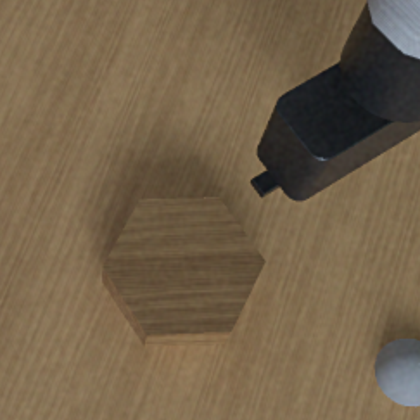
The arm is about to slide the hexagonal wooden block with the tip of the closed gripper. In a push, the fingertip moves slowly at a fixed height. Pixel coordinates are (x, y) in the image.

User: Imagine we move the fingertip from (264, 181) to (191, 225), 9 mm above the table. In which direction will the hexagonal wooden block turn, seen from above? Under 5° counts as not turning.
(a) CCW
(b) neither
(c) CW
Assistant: a
